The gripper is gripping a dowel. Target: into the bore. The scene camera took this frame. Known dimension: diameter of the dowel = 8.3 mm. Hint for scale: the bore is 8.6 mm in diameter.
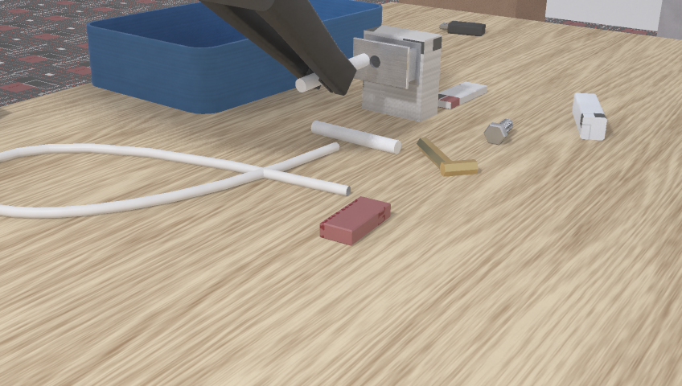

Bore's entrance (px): (374, 61)
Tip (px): (364, 59)
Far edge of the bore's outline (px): (369, 63)
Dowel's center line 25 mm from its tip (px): (340, 69)
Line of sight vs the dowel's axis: 41°
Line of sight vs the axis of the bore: 37°
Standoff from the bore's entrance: 12 mm
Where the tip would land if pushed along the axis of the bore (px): (375, 56)

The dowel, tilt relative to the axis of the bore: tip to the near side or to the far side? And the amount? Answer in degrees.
Near side, 3°

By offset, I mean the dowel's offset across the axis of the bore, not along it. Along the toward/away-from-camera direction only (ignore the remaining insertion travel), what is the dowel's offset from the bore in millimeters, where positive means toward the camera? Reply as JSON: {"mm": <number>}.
{"mm": 2}

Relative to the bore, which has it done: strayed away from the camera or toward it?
toward

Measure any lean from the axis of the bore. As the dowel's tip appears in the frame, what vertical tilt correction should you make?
Tip tilted down
